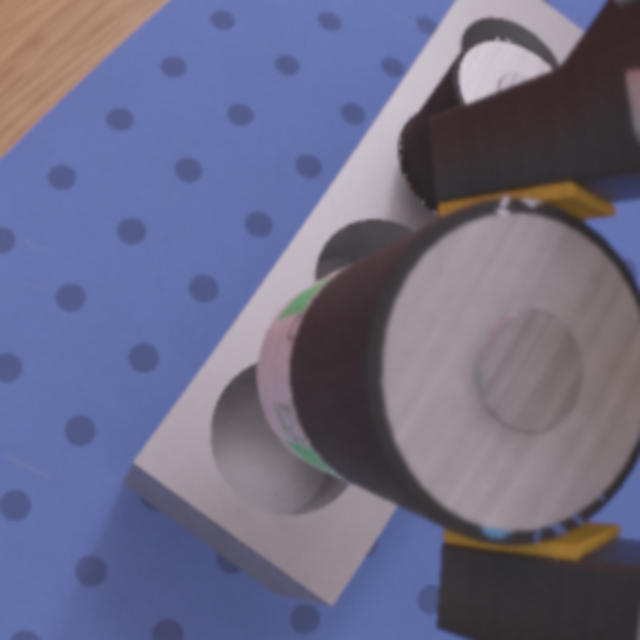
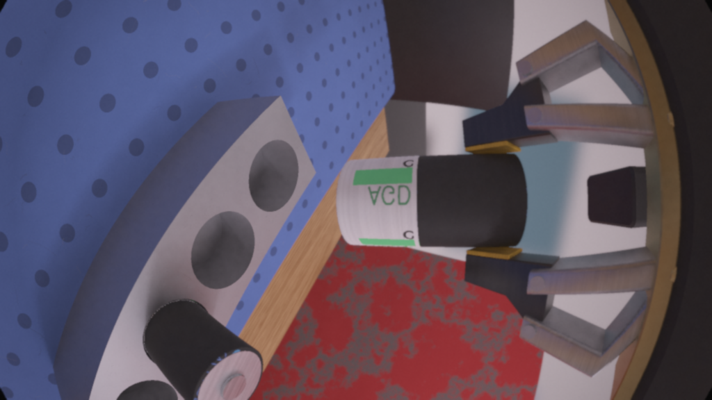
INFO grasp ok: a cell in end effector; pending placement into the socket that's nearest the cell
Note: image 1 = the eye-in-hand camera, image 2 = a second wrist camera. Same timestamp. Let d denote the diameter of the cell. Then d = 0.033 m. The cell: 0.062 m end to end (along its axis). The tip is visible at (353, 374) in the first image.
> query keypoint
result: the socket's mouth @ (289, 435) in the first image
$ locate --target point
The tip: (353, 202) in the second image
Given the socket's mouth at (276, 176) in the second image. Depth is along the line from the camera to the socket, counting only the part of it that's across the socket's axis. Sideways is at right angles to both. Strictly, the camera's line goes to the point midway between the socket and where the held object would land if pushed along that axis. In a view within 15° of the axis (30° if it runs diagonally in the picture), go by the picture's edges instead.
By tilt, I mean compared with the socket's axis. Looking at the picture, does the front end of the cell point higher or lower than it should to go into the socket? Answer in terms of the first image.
higher
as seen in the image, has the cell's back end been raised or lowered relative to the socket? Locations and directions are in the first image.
it's been lowered.
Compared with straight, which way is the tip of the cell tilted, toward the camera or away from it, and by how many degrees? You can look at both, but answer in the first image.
Away from the camera, 9°
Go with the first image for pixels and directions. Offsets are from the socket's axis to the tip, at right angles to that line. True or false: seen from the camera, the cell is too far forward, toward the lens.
False
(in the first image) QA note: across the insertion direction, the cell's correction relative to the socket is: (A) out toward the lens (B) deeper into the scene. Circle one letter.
A
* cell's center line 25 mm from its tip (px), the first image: (403, 373)
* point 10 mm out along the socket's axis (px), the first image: (301, 428)
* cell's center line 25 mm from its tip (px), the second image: (417, 201)
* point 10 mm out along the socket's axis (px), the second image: (291, 179)
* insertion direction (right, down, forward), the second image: [-0.90, -0.20, 0.39]
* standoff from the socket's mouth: 42 mm
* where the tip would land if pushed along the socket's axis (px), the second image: (273, 184)
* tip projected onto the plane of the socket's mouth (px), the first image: (291, 416)
